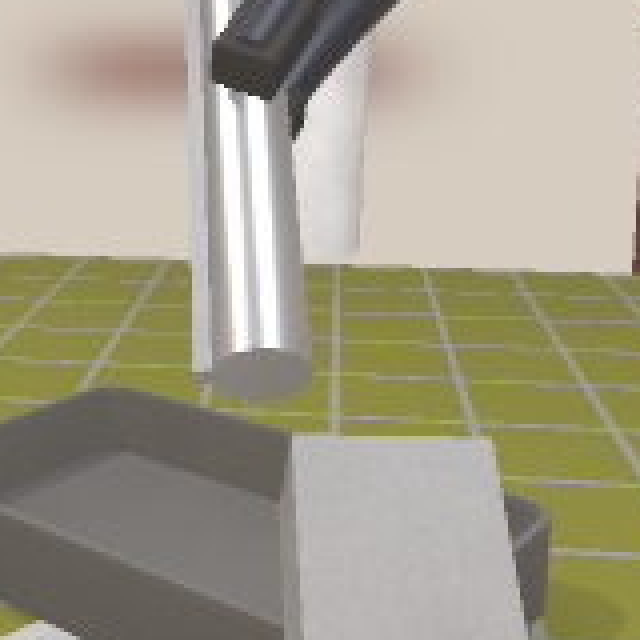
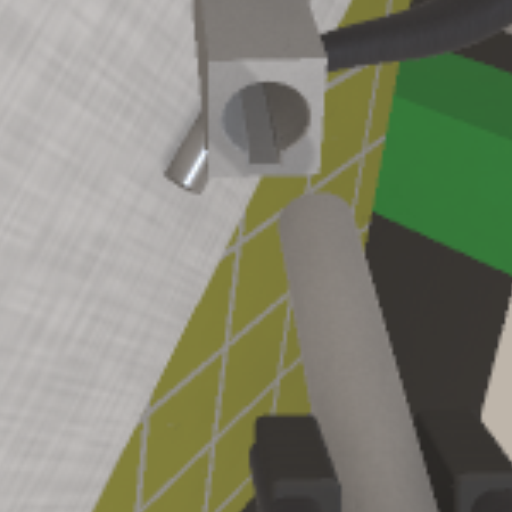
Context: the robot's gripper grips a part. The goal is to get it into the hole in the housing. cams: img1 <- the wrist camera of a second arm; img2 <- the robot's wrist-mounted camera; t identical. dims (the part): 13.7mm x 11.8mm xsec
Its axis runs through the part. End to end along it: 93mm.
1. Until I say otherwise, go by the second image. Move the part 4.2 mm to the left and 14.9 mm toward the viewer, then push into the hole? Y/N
No. Twist the part 4 degrees anticlockwise, as seen from its back end. Then make that move, and slide it straight in.
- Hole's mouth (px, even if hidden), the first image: (379, 473)
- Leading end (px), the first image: (261, 375)
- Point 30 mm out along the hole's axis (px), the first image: (356, 262)
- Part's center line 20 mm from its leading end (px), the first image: (253, 237)
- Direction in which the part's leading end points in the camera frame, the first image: [0.01, 0.77, -0.64]
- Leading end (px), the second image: (315, 222)
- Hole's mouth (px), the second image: (265, 119)
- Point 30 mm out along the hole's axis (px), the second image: (291, 250)
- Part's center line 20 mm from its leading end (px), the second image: (338, 320)
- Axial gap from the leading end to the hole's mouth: 8.3 mm
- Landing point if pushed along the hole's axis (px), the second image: (307, 188)
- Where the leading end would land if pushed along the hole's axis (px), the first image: (264, 441)
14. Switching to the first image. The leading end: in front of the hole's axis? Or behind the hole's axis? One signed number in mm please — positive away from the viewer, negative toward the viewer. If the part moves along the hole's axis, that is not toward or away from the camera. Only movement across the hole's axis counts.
-9.1
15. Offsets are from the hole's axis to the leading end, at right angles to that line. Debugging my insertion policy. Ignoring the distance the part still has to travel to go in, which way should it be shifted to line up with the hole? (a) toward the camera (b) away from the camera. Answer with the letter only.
b
